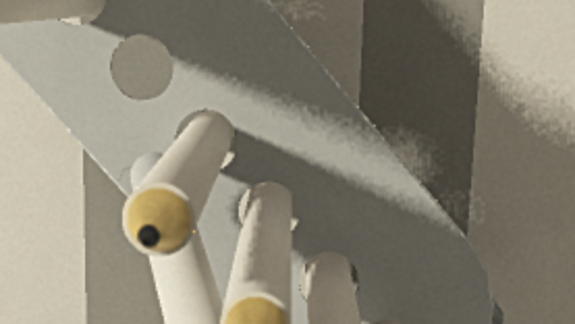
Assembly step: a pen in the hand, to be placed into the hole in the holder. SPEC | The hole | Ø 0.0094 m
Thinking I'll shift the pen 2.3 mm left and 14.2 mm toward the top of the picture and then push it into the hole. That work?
Not yet. Tilt the pen's back end 10 degrees left and 13 degrees toward the top of the picture, pivoting on its leading end. Then make that move, and push it straight in.
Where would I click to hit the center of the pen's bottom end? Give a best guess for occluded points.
(154, 174)
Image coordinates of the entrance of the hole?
(141, 67)
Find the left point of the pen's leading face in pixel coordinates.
(136, 175)
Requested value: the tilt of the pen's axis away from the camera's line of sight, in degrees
20 degrees
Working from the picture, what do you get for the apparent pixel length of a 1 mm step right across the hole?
6.7
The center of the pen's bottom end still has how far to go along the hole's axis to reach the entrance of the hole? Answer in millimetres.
Unclear when looking along the axis: roughly 0 to 14 mm. A side view would settle it.
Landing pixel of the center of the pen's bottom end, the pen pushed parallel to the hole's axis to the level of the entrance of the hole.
(160, 166)
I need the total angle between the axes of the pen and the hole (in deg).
16 degrees
